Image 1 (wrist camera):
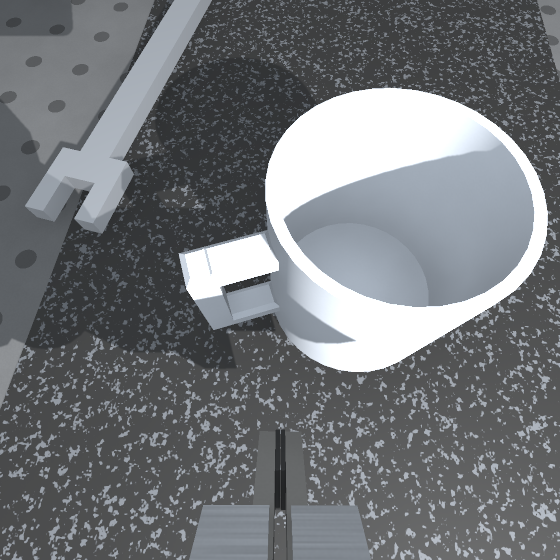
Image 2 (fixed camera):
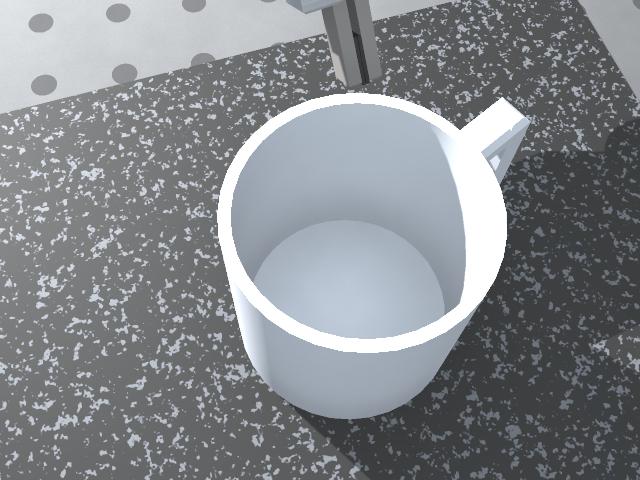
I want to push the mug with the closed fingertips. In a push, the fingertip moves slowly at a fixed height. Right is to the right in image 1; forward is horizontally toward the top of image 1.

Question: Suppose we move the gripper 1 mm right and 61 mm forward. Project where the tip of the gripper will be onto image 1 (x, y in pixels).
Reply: (282, 271)

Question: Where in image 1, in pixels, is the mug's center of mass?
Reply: (353, 263)

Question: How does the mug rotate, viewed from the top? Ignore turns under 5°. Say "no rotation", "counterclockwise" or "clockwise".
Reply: clockwise
